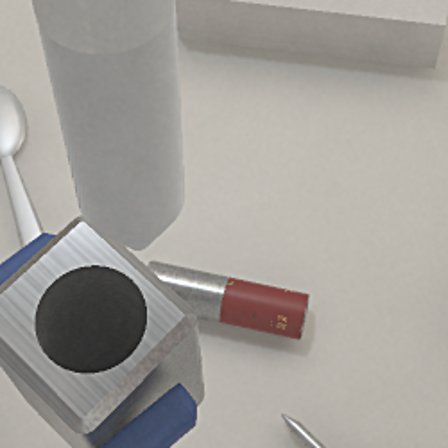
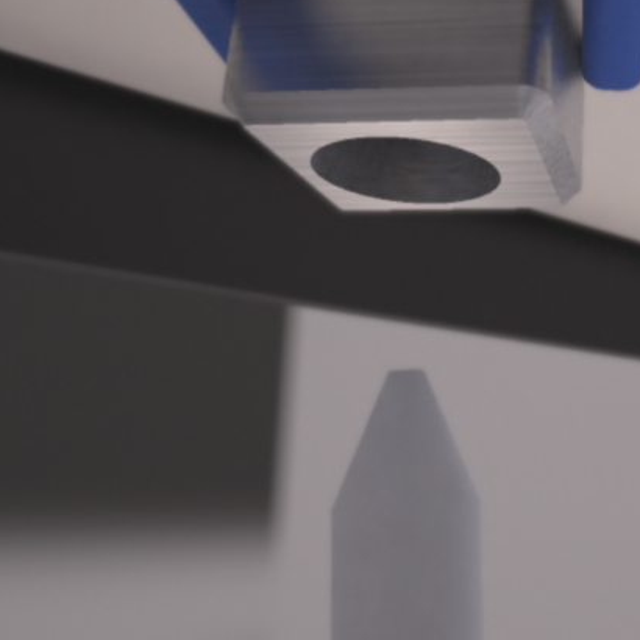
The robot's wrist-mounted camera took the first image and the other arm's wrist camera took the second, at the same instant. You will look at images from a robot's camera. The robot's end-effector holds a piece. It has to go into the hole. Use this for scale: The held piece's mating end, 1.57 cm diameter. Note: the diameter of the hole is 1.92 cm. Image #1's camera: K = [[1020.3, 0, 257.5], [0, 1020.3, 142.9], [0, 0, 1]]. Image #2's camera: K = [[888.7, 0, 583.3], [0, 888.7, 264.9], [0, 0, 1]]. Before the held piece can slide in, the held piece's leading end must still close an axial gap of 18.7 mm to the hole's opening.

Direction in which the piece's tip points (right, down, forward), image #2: [-0.05, -0.98, 0.18]
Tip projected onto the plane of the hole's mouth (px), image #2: (419, 208)
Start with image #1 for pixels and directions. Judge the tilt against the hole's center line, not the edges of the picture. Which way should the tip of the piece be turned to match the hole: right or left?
Right
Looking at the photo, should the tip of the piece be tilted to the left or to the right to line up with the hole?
To the right.
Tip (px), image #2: (406, 370)
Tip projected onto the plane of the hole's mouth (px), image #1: (147, 280)
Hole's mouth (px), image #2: (407, 173)
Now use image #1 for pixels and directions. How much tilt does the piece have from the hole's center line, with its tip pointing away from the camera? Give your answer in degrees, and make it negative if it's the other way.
-5
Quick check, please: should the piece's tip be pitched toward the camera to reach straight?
No
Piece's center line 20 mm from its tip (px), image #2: (408, 561)
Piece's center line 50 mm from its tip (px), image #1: (110, 37)
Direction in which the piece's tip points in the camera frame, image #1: [-0.03, 0.56, 0.83]
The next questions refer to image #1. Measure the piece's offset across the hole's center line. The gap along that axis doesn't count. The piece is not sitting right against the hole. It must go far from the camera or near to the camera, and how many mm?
Near to the camera, by 3.4 mm.
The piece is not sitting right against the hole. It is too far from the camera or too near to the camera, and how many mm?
Too far from the camera, by 3.4 mm.
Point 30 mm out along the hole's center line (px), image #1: (65, 253)
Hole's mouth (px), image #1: (91, 318)
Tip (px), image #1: (138, 239)
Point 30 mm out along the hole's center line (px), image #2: (382, 473)
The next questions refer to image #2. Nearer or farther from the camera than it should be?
farther
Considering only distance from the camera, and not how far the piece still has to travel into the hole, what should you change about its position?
Move it closer to the camera
